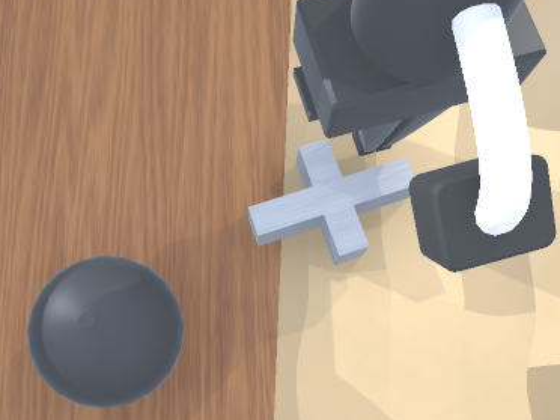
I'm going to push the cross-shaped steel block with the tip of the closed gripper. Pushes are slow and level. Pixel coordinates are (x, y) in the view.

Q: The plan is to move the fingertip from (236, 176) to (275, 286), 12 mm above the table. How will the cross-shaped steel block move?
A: It slides, and turns counterclockwise by about 45° (seen from above).
